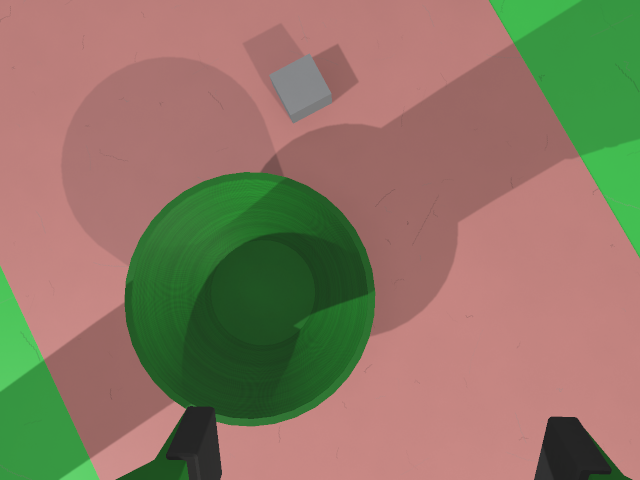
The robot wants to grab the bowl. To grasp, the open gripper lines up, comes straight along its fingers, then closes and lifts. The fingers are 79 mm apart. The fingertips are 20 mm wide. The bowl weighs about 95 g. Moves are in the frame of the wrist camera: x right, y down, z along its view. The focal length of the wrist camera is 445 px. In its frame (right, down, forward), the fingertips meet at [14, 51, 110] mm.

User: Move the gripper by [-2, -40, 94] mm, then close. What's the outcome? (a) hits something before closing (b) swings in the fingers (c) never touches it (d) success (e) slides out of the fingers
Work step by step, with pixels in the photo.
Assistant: Open fingertips: [261, 262] and [433, 265]
Their height above the table: 53 mm
Way in: clear.
Between the pads: nothing. They close 4 mm short of it.
Answer: c

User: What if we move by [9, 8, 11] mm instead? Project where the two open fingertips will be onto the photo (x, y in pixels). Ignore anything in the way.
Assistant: [259, 453] and [551, 462]

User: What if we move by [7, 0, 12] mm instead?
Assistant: [255, 421] and [544, 430]
